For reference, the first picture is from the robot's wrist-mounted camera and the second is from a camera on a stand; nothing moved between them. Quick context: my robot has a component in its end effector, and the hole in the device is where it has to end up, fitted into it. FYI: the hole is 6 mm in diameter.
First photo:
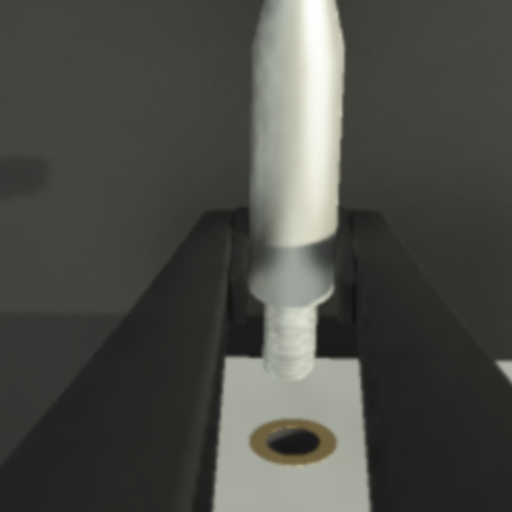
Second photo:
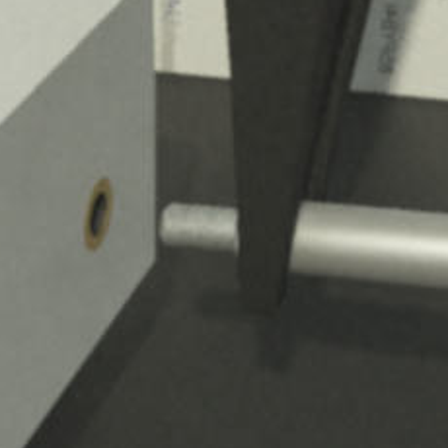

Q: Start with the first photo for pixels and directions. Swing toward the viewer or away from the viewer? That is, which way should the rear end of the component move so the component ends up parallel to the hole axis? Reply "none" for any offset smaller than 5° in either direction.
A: Away

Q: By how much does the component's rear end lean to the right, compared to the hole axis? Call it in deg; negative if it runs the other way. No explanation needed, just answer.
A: 1

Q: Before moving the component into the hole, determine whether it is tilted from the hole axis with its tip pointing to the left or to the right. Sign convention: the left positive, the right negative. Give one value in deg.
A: 1
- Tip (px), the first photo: (288, 370)
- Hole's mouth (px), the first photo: (293, 441)
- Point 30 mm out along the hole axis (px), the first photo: (296, 191)
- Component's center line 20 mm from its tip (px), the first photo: (293, 210)
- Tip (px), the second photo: (165, 224)
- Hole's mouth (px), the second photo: (98, 214)
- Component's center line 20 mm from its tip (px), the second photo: (317, 239)
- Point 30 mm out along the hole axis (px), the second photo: (325, 258)
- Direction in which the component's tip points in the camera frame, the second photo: [-0.91, -0.08, 0.41]
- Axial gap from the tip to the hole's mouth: 8.9 mm
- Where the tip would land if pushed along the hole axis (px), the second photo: (100, 212)
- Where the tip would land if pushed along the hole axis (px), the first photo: (287, 441)
